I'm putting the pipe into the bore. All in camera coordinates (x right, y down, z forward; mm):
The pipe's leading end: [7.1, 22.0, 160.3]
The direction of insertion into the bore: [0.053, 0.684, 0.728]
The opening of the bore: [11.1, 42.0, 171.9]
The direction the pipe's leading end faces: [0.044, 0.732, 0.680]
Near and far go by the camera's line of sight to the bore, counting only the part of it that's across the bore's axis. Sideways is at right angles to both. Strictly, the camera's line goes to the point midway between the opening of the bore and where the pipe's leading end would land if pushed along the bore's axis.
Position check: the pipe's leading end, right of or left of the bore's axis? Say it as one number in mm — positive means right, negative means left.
-2.9
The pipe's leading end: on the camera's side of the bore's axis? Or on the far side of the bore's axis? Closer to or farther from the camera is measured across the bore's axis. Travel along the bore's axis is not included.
far side
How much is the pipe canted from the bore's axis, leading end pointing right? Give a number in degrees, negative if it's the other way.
0
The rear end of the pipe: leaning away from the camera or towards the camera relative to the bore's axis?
away
